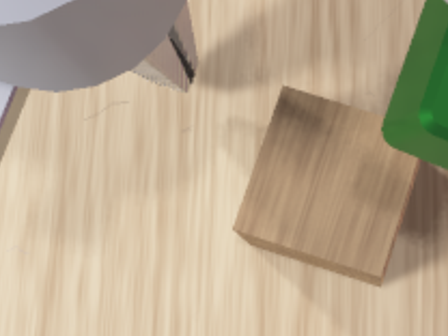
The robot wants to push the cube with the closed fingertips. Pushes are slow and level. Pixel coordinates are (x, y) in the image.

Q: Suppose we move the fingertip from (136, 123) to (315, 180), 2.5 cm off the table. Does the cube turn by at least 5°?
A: No.
